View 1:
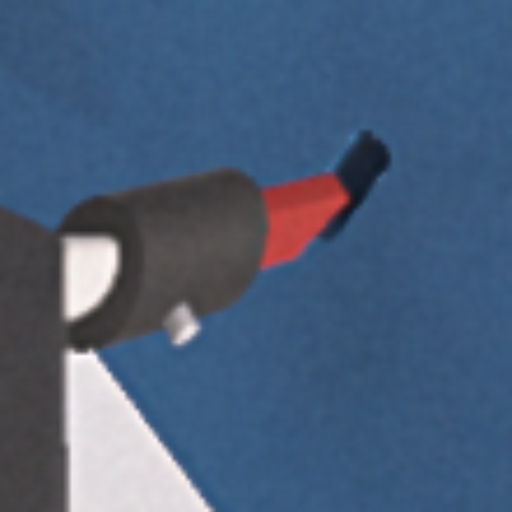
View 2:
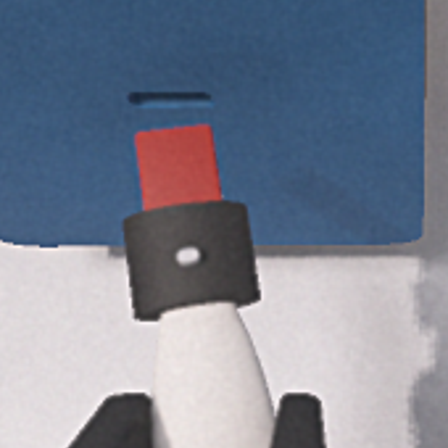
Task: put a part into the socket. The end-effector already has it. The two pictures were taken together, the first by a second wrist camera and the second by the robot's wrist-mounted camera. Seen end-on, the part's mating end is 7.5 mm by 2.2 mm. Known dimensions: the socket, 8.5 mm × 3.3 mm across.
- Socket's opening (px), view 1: (344, 186)
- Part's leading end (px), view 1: (312, 215)
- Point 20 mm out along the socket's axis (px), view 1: (148, 214)
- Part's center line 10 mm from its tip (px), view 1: (198, 246)
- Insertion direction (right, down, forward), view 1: [0.61, 0.01, 0.79]
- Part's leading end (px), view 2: (174, 132)
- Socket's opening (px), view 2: (171, 99)
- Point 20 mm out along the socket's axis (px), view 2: (155, 288)
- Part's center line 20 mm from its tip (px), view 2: (200, 326)
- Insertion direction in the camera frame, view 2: [0.00, -0.96, 0.28]
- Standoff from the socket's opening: 4.2 mm
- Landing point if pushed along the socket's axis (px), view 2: (177, 94)
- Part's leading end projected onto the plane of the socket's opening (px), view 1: (348, 209)

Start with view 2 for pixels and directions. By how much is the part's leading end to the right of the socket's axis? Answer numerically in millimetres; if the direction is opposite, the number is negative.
0.6

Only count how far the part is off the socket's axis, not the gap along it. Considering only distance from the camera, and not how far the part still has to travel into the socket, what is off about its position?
It is too close to the camera

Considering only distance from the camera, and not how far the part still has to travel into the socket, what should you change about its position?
Move it farther from the camera

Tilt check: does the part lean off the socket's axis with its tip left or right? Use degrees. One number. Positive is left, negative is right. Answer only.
11.1

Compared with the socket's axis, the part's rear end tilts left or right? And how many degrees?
11.1° right

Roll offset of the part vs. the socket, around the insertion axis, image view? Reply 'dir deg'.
cw 9.8

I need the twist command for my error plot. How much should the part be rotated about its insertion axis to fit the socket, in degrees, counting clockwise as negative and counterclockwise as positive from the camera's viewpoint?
9.8°
